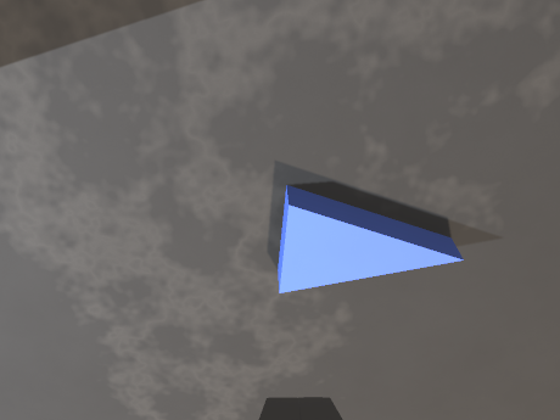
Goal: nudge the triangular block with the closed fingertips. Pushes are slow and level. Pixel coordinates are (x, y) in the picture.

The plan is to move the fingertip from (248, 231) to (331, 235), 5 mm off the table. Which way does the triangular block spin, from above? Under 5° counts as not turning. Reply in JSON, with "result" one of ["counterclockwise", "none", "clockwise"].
{"result": "none"}
